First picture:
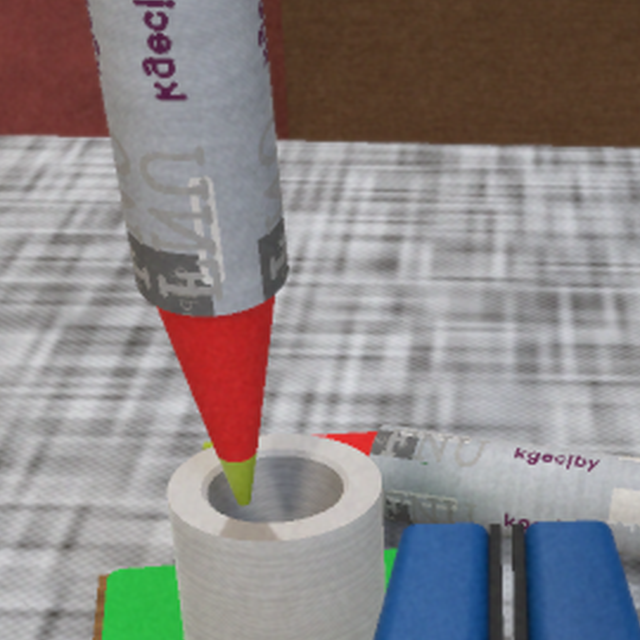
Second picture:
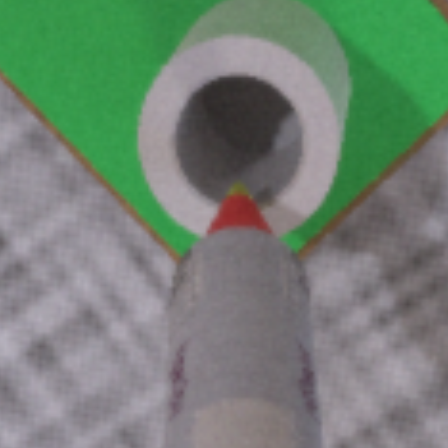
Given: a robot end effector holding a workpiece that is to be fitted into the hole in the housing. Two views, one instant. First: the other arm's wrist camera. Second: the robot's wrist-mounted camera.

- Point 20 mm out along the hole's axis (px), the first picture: (265, 344)
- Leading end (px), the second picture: (238, 187)
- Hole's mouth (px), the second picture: (238, 143)
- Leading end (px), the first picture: (243, 501)
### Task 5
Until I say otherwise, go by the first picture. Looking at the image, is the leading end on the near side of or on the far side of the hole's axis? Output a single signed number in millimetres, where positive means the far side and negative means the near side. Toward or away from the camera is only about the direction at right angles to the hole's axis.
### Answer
-4.2
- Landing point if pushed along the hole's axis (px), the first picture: (244, 503)
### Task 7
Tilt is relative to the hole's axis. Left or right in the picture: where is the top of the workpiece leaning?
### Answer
Left
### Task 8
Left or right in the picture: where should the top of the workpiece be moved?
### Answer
Right
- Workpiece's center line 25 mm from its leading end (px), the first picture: (221, 339)
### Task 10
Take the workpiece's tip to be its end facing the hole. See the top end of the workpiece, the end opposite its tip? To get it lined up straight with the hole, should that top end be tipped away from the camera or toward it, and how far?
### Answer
Away from the camera, 9.7 degrees.
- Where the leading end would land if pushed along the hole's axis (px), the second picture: (238, 187)
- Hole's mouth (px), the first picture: (275, 484)
